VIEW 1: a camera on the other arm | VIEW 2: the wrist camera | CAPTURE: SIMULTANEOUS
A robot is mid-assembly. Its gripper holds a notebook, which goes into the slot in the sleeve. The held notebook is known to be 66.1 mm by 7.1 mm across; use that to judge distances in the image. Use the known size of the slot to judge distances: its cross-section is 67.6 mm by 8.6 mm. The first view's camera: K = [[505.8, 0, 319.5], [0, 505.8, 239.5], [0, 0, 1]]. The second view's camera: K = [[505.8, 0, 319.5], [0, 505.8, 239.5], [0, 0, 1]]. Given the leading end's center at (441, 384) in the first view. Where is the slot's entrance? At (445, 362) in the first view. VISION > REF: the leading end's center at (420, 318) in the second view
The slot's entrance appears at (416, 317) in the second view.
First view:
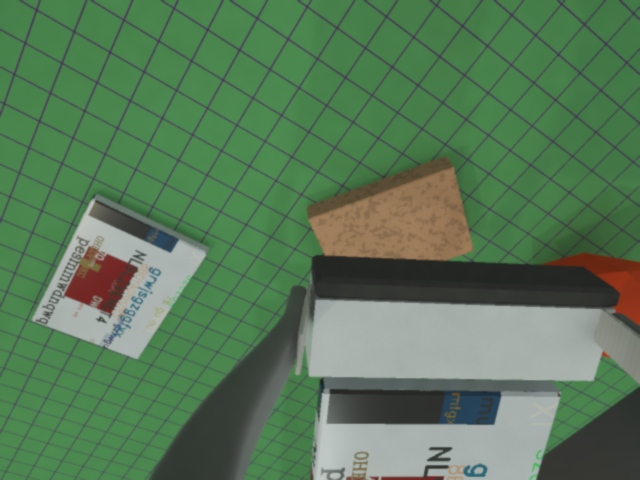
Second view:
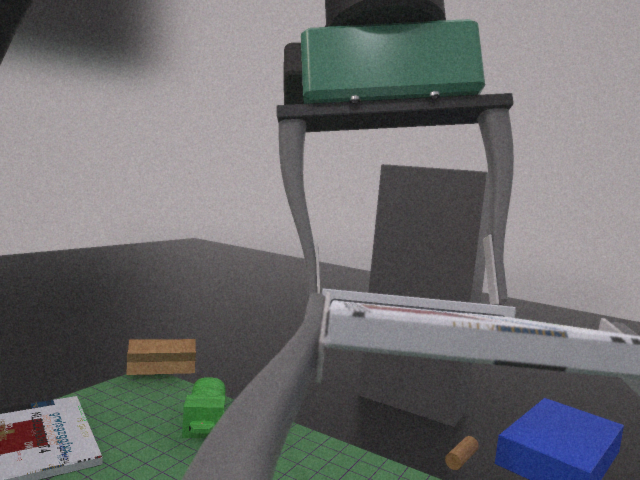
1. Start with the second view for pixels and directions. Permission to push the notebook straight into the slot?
Yes. It's lined up and straight, so guide it straight in.
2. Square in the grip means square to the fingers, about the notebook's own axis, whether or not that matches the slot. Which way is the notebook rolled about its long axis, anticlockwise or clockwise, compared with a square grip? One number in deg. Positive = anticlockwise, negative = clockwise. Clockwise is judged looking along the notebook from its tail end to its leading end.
0.0
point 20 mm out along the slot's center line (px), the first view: (433, 423)
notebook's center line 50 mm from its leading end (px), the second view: (450, 327)
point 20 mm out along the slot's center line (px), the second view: (426, 320)
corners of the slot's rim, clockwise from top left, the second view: (330, 298), (506, 315), (505, 337), (328, 320)
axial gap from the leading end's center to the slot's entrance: 7.0 mm
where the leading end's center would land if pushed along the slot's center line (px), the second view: (417, 317)
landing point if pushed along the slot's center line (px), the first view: (446, 362)
